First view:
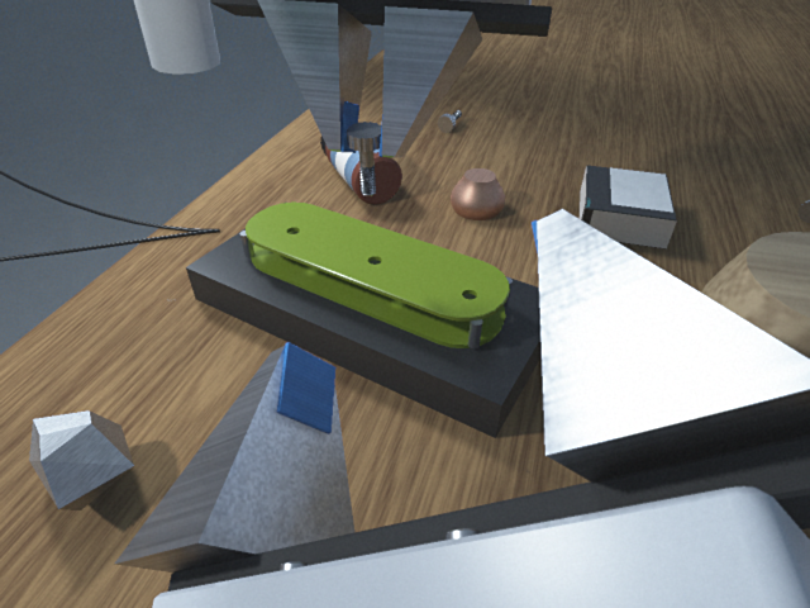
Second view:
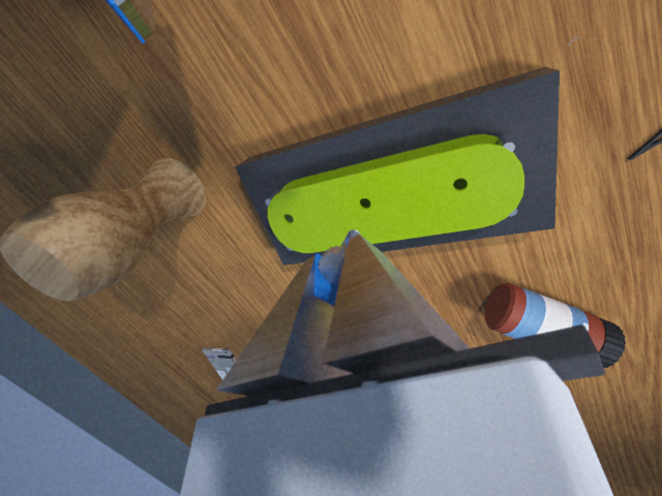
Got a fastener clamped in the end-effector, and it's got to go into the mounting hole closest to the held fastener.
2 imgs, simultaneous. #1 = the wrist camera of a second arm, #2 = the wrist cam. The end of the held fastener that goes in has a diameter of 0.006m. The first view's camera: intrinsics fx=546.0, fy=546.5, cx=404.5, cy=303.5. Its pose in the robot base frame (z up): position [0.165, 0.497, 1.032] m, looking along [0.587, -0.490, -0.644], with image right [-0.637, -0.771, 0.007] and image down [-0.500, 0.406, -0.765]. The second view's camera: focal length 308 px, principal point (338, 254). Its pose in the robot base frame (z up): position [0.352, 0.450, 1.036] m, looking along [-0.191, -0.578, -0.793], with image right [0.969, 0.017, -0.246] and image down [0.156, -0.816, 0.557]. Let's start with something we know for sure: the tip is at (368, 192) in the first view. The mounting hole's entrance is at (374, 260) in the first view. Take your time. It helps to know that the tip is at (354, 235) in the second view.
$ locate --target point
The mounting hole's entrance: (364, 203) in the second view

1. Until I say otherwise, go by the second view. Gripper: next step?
Tilt the fastener's tail end 3° right and 2° farther from the camera, pivoting on its tip. Move the fastener 0.9 mm left and 1.3 mm farther from the camera. Then push it straight in.
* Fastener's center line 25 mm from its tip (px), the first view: (365, 135)
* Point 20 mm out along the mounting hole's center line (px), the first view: (373, 222)
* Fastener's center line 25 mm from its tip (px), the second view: (338, 266)
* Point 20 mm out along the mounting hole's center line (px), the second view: (357, 221)
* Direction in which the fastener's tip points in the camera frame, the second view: [0.28, -0.51, 0.81]
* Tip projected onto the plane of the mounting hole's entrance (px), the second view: (367, 202)
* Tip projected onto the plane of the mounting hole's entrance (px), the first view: (371, 259)

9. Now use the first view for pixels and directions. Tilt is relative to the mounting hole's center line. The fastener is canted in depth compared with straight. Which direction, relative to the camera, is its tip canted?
Away from the camera

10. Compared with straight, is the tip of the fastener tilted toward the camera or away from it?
The tip is tilted 3° away from the camera.
